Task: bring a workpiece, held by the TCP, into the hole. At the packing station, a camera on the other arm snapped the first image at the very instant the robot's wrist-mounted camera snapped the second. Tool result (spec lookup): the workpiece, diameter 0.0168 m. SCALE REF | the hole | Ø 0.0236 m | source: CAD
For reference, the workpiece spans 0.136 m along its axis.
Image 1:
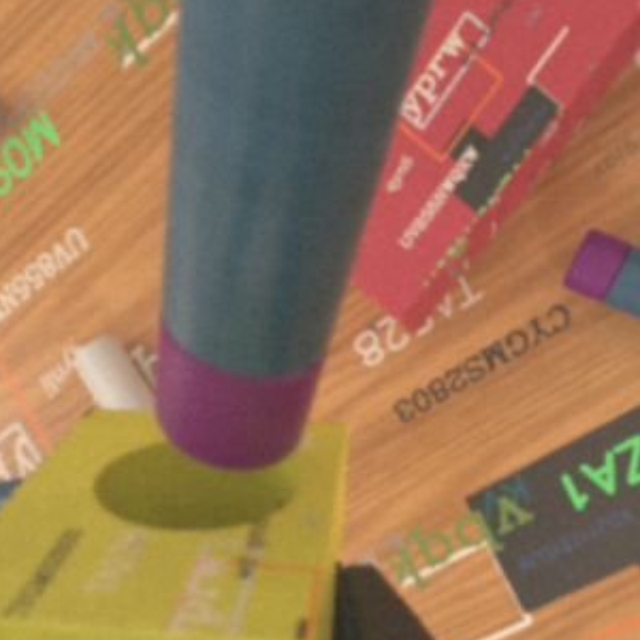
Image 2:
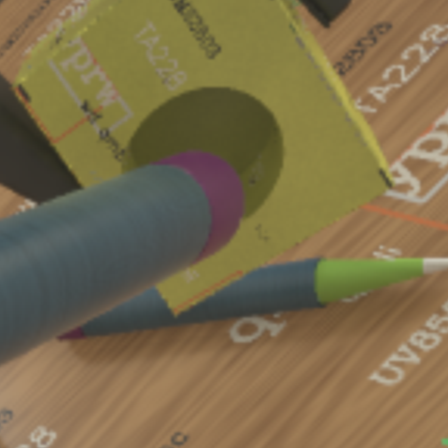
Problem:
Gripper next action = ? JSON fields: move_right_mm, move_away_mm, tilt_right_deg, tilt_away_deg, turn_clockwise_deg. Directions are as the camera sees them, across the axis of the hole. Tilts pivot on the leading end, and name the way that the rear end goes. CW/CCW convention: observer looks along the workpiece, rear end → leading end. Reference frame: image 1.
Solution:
{"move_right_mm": -3.9, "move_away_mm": -2.3, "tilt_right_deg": -9, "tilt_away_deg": 23, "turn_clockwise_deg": 0}
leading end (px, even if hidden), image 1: [229, 419]
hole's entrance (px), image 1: [198, 479]
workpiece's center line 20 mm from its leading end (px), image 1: [259, 252]
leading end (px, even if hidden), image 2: [191, 206]
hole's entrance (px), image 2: [200, 165]
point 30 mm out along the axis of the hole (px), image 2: [201, 233]
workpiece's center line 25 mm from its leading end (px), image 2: [118, 238]
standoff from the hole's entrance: 6.0 mm
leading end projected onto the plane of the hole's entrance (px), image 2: [191, 193]
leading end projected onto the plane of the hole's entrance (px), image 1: [232, 469]
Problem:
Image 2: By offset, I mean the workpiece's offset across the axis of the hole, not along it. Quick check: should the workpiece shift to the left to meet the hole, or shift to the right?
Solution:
It should shift to the right.
